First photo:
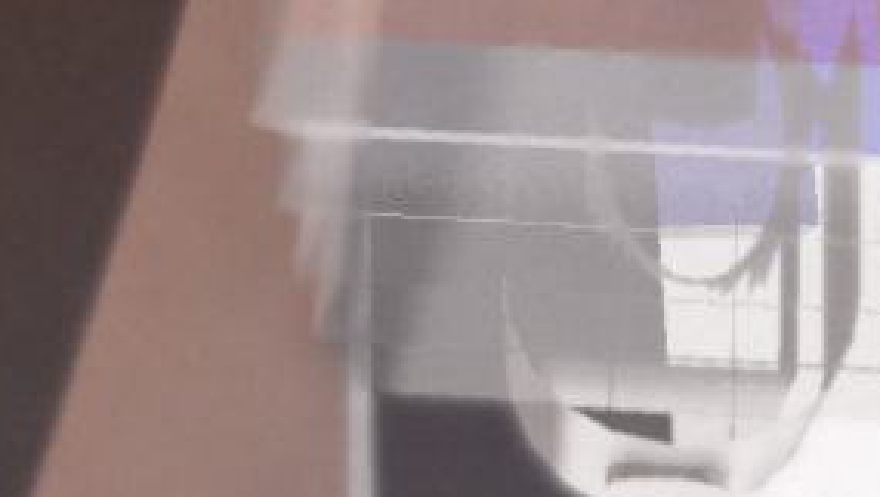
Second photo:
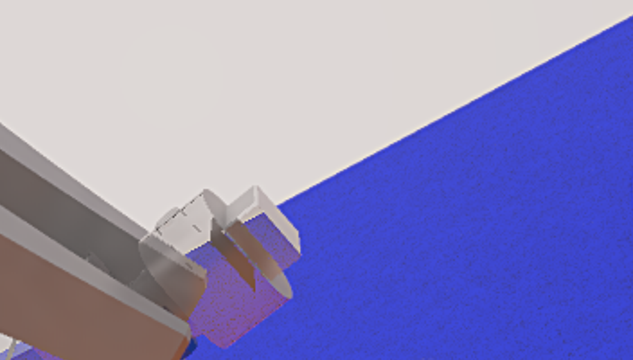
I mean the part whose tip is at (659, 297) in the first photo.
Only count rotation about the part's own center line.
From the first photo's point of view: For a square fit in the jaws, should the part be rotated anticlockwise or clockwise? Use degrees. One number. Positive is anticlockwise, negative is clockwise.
6
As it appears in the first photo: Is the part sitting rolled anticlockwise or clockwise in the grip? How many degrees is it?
6° clockwise
